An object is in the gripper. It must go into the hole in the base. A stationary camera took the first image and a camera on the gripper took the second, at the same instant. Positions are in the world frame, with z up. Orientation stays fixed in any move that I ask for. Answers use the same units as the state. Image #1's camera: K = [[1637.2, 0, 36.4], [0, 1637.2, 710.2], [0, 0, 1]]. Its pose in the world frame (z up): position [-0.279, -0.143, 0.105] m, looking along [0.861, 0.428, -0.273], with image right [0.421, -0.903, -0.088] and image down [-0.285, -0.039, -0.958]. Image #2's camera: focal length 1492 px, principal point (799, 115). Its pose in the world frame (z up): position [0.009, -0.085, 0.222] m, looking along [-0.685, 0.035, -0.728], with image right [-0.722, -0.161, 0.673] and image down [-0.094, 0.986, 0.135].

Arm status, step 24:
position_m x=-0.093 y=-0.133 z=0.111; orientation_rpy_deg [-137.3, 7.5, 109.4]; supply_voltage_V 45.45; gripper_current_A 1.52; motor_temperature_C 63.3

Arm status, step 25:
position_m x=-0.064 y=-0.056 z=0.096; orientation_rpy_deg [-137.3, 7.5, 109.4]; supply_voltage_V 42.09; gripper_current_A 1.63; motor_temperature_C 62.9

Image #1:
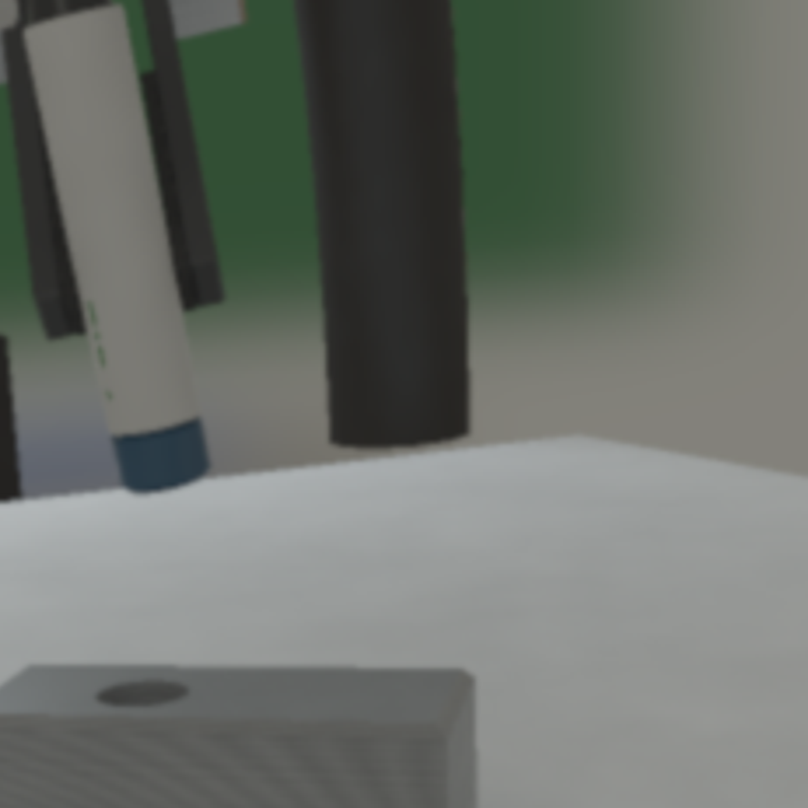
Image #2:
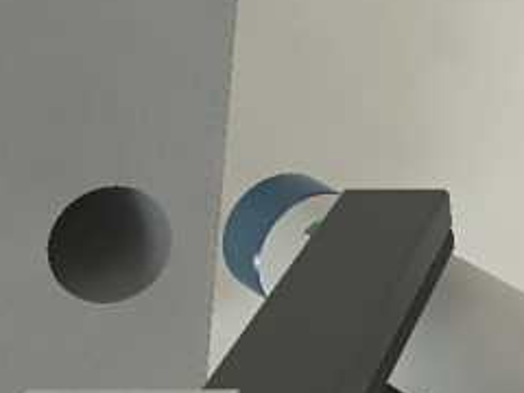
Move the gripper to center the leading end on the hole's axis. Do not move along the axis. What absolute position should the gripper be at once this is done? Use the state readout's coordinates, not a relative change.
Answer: x=-0.059 y=-0.048 z=0.096
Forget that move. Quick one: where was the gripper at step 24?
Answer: x=-0.093 y=-0.133 z=0.111
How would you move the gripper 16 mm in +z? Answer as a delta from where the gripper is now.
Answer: x=0.000 y=0.000 z=0.016
